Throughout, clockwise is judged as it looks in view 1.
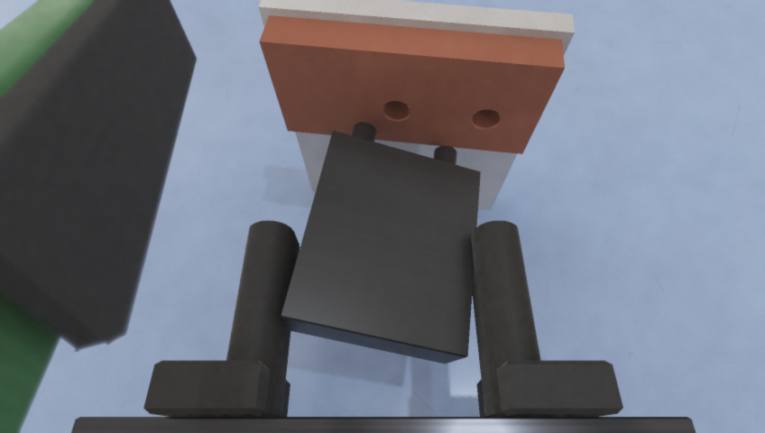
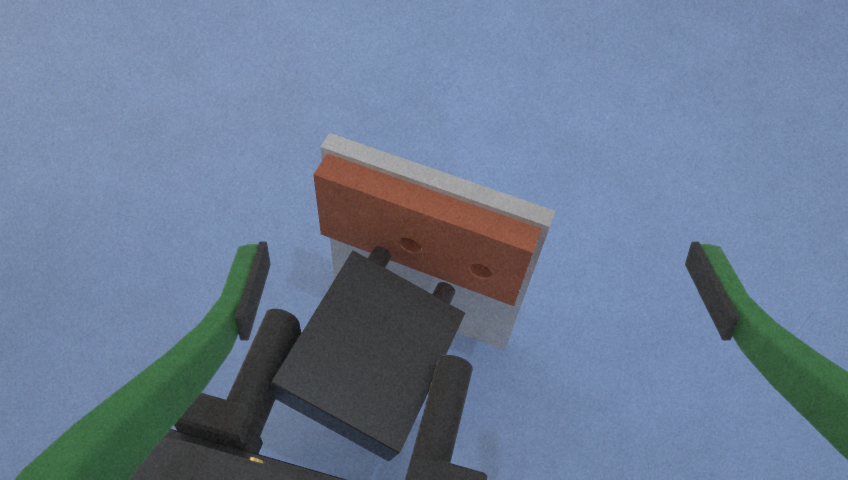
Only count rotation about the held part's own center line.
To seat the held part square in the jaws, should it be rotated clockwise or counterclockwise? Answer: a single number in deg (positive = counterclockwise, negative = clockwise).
13

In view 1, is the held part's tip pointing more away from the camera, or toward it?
Away

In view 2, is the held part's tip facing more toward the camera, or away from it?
Away

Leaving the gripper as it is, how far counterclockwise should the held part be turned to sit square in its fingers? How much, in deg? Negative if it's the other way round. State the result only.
13
